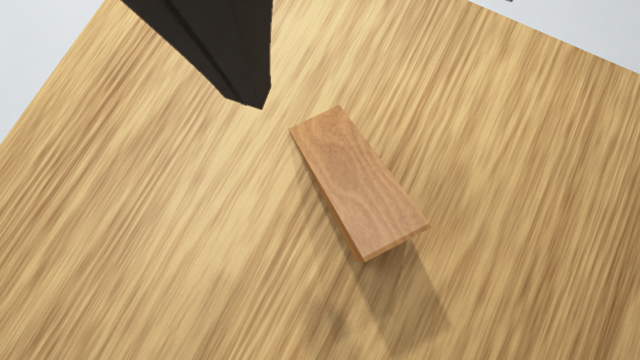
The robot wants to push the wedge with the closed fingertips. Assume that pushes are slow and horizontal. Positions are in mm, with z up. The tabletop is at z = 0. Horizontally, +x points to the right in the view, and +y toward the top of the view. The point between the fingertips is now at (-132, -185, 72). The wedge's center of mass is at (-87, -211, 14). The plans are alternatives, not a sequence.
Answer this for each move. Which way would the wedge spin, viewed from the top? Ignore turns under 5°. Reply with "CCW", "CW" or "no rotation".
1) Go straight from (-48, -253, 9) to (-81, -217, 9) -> no rotation
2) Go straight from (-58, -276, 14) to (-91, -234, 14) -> CW
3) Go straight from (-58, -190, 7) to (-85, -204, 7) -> CCW
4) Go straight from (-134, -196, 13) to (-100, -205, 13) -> CW
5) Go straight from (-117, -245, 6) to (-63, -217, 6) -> CCW
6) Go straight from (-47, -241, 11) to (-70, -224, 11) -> no rotation
